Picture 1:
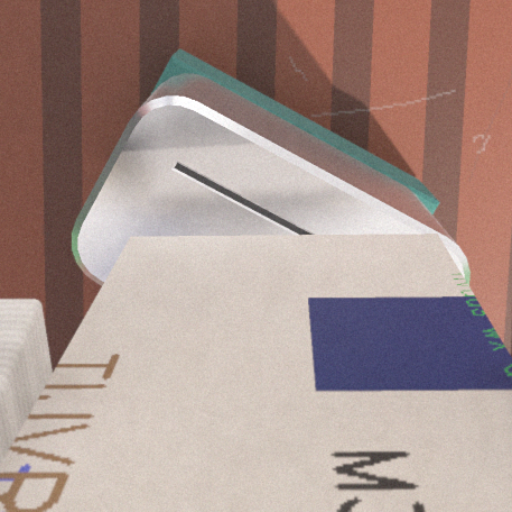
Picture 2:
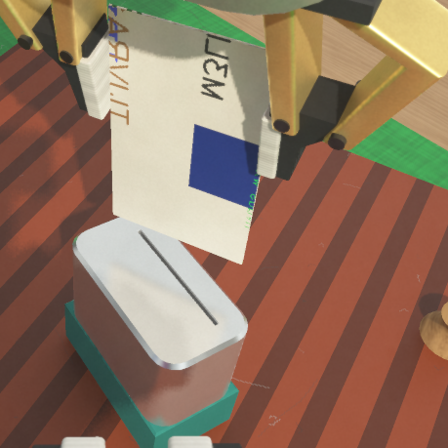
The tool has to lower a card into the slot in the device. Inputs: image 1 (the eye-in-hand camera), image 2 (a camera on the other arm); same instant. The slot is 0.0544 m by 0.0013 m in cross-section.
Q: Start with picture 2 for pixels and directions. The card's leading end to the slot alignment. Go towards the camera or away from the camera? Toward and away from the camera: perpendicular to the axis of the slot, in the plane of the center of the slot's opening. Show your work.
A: Picture 2: tip at (175, 238), slot at (175, 274)
Picture 1: tip at (283, 237), slot at (298, 231)
Let g be the gap along the axis, d the offset away from picture 2's camera, and s the offset to the right in picture 2
s ≈ -2.1 mm
In picture 2 it looks 13.6 mm out along the axis: 0.65 g + 0.76 d = 13.6
In picture 1 it looks 0.5 mm out along the axis: 0.29 g - 0.95 d - 0.13 s = 0.5
Solving: g = 15.6 mm, d = 4.5 mm
Answer: Towards
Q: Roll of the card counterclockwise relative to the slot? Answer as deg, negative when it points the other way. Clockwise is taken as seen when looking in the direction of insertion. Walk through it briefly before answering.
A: Across its tip, its midline runs from (116, 215) to (238, 262)
Matched to the slot, that would run from (139, 198) to (215, 283)
So it's rolled about 30° counterclockwise
Answer: +30
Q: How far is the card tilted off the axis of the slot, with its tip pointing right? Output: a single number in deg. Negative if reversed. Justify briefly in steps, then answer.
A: Tip at (175, 238)
50 mm back along its center line: (184, 131)
If it were straight, that would be at (192, 132)
The difference has a component of 7.6 px left
At about 3.13 px/mm, that's 7.6 / 3.13 = 2.4 mm
Its back end leans asin(2.4 / 50) = 3° that way, so its tip points right
Answer: +3
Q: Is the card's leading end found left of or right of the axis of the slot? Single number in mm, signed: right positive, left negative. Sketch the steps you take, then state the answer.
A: Tip at (175, 238), slot at (175, 274)
Gap along the axis ≈ 15.6 mm
Pushed straight in, it lands at (171, 265)
Its miss has a component of 5.5 px left
Scale that way ≈ 2.54 px/mm
Offset = 5.5 / 2.54 = 2.2 mm
Answer: -2.2
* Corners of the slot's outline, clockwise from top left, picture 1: (181, 165), (414, 289), (411, 294), (178, 171)
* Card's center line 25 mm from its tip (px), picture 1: (284, 291)
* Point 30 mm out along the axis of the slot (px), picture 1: (310, 285)
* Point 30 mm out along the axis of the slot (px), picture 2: (184, 221)
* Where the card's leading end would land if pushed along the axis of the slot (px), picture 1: (280, 213)
